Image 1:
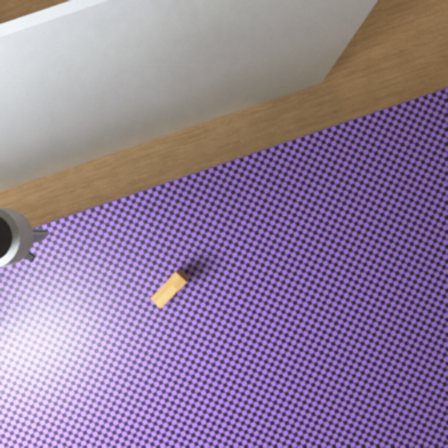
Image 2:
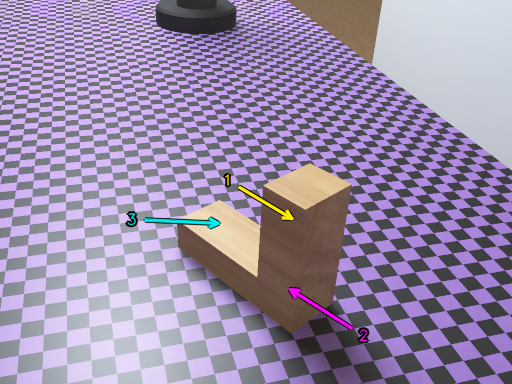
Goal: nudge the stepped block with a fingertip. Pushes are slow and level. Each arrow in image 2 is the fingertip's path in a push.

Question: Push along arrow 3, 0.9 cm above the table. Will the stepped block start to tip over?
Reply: No
